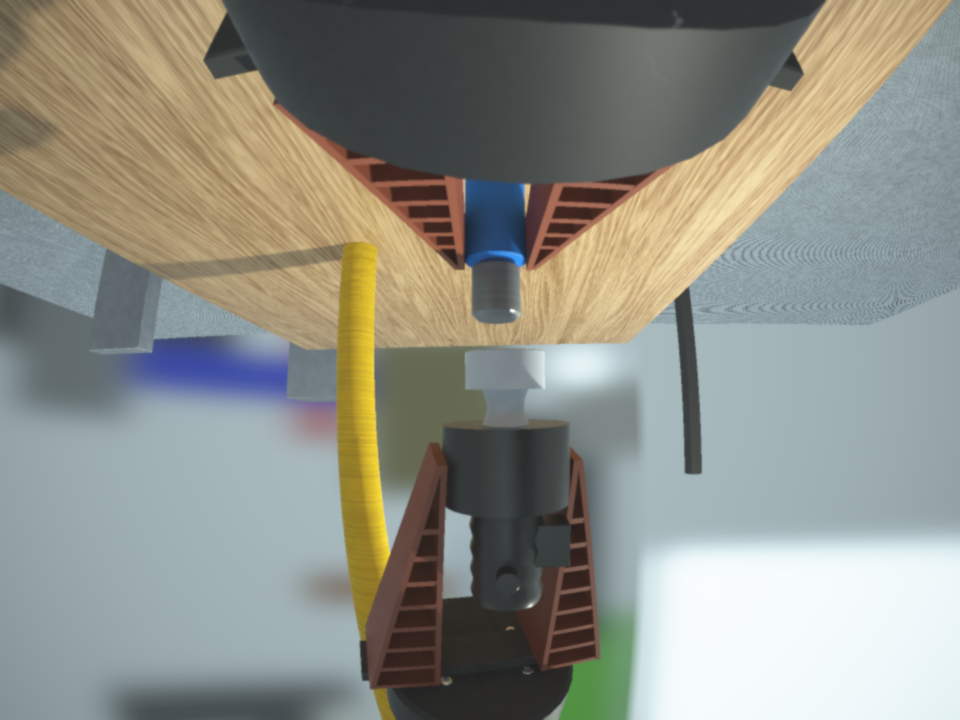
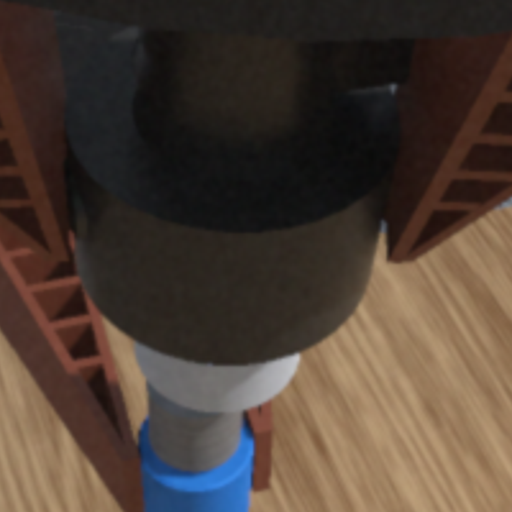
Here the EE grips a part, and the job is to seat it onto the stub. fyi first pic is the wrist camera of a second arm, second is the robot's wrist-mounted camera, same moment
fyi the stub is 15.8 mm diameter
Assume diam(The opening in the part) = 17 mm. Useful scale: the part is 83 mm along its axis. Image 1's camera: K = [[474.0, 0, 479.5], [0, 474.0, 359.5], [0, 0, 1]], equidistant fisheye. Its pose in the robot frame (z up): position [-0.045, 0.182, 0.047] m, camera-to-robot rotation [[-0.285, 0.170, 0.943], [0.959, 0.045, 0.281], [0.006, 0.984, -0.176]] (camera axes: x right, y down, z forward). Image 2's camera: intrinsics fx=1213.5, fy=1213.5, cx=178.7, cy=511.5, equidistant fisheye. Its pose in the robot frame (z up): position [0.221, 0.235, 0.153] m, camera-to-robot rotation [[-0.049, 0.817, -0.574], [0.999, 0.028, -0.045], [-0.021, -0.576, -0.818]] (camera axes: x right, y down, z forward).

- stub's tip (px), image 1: (496, 320)
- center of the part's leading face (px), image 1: (504, 351)
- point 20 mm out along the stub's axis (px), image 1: (496, 383)
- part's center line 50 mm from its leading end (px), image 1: (506, 505)
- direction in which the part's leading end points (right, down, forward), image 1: [-0.01, -1.00, 0.05]
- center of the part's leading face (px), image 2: (217, 344)
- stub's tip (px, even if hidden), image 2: (195, 371)
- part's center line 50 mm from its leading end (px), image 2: (234, 99)
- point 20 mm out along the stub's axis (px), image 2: (195, 286)
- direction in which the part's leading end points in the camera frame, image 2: [-0.02, 0.48, 0.88]
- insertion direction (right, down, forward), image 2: [0.01, 0.53, 0.85]
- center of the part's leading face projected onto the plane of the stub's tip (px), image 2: (216, 382)
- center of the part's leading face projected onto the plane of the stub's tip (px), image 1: (504, 322)
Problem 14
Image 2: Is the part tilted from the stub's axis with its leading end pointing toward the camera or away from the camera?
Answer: away
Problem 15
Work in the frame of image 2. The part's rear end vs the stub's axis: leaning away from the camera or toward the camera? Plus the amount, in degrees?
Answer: toward, 3 degrees
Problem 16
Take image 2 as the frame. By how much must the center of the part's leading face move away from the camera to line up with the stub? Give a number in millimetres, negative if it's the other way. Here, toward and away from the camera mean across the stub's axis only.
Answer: +2
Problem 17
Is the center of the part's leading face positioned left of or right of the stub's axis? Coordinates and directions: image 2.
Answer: right
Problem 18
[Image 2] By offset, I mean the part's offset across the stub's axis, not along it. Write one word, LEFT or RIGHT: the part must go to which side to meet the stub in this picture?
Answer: LEFT
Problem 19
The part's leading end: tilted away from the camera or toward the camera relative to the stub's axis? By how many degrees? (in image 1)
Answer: toward, 4 degrees
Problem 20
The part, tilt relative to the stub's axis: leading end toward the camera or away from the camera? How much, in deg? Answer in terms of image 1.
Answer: toward, 4 degrees
